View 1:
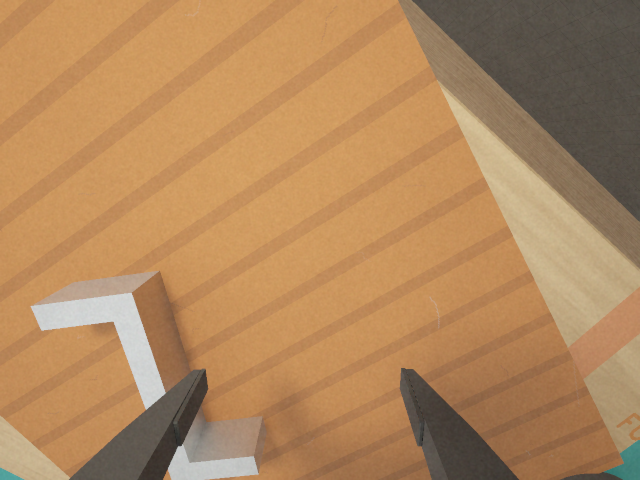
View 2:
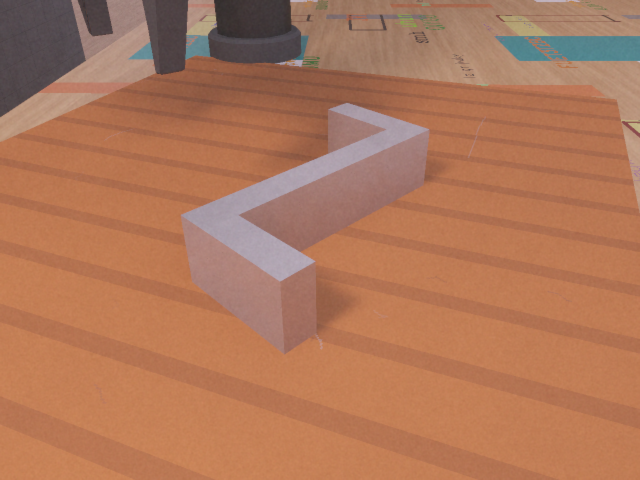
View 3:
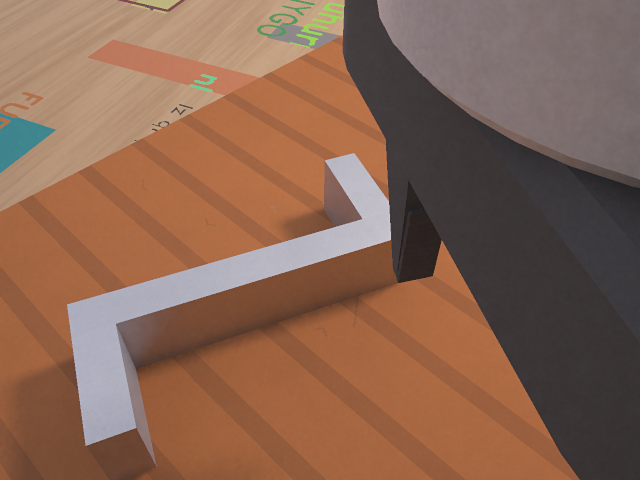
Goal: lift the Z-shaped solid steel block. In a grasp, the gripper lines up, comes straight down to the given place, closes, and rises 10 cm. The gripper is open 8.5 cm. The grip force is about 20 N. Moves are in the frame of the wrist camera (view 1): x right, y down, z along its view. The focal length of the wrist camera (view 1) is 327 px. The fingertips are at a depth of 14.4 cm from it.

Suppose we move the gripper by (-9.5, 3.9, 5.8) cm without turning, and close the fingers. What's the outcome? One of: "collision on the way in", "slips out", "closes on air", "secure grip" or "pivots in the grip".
secure grip

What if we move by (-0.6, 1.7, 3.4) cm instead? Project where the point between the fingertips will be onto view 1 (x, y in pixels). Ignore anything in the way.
(295, 382)

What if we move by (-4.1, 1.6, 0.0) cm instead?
(209, 414)

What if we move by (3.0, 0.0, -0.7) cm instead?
(374, 385)

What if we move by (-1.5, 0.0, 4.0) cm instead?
(280, 348)

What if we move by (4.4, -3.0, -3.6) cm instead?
(430, 334)

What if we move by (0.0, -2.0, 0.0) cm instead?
(303, 332)

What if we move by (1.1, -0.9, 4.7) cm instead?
(326, 328)
